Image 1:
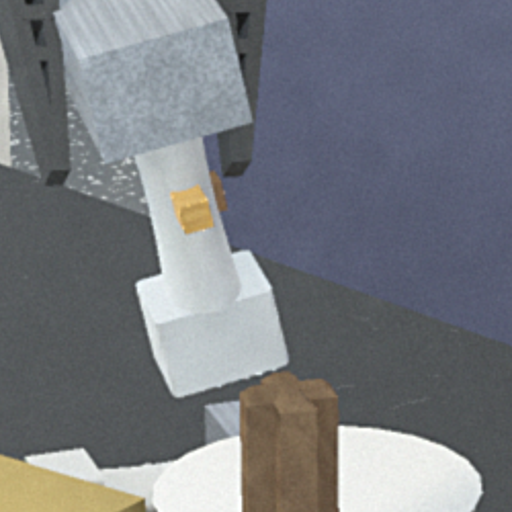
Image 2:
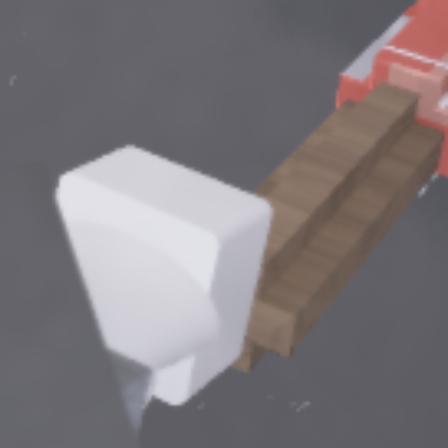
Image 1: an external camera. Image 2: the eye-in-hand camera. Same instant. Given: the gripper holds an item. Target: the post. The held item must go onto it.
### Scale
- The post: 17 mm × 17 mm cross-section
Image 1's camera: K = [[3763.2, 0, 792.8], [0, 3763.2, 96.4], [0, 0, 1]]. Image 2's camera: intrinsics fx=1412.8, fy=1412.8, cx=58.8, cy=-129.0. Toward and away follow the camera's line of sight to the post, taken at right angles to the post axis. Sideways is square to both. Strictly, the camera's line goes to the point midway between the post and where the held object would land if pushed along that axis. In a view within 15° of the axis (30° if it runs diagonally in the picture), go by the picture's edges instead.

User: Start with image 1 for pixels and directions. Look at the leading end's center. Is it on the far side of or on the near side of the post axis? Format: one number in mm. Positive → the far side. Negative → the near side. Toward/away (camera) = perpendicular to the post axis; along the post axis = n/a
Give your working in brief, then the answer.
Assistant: Image 1: leading end at (221, 360), post at (288, 384)
Image 2: leading end at (180, 251), post at (226, 318)
Let g be the gap along the axis, d the offset away from image 1's camera, and s the offset to the right in image 1
s ≈ -12.0 mm
In image 1 it looks 4.7 mm out along the axis: 0.93 g + 0.37 d = 4.7
In image 2 it looks -9.5 mm across the axis (right is positive): 0.96 d + 0.26 s = -9.5
Solving: g = 7.7 mm, d = -6.6 mm
Final answer: -6.6

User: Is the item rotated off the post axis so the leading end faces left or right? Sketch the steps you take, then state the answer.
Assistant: Leading end at (221, 360)
50 mm back along its center line: (158, 107)
If it were straight, that would be at (216, 96)
The difference has a component of 58.1 px left
At about 5.76 px/mm, that's 58.1 / 5.76 = 10.1 mm
Its tail end leans asin(10.1 / 50) = 12° that way, so its leading end points right
Final answer: right

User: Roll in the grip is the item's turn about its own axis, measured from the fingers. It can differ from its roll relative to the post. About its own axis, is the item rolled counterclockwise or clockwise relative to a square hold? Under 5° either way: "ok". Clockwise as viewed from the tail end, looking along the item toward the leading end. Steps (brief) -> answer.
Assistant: Across its leading end, its midline runs from (164, 377) to (278, 343)
Square in the fingers, that would run from (164, 377) to (278, 343)
So it's rolled about 0°
Final answer: ok

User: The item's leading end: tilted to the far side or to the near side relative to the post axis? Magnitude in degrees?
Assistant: 3° to the far side
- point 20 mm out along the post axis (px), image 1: (287, 282)
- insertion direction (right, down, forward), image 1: [-0.03, 0.95, 0.30]
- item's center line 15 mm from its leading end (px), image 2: (121, 286)
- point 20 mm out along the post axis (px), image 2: (151, 403)
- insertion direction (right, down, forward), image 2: [0.55, -0.25, 0.80]
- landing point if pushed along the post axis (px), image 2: (209, 223)
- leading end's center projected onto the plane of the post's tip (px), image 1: (222, 400)
